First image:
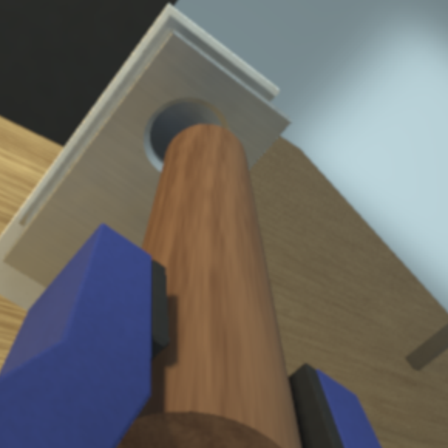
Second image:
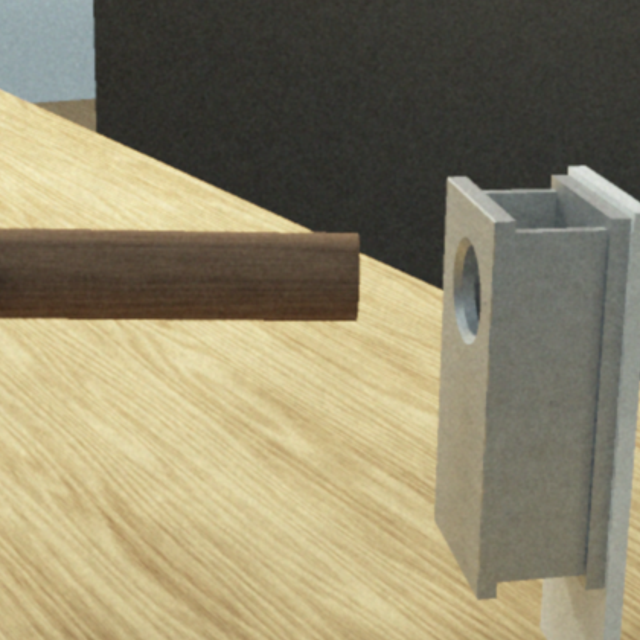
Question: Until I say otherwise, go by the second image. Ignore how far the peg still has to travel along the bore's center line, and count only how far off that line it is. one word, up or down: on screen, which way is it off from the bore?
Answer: up

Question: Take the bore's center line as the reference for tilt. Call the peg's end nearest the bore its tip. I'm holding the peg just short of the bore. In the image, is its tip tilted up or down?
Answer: Down

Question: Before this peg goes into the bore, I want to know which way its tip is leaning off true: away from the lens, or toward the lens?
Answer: Toward the lens

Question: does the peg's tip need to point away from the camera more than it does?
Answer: yes

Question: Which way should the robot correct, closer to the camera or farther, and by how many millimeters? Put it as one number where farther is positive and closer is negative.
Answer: +2 mm
